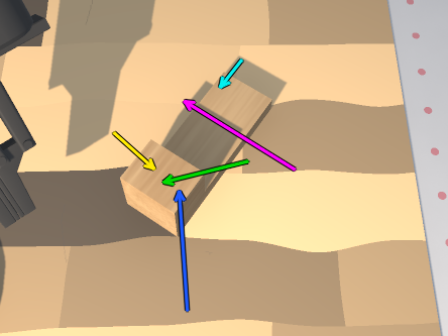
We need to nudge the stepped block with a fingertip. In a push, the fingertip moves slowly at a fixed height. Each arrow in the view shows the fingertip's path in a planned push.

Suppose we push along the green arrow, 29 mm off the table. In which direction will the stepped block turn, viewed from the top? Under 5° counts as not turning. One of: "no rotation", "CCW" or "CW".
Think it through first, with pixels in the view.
The push goes from (247, 161) to (164, 182).
In the view, it goes mostly left.
The center of mass is at (188, 162). Projected to the push's height, it's at (188, 150).
The push's line passes below the center of mass.
Pushing left, below the center of mass, turns it clockwise.
Answer: CW
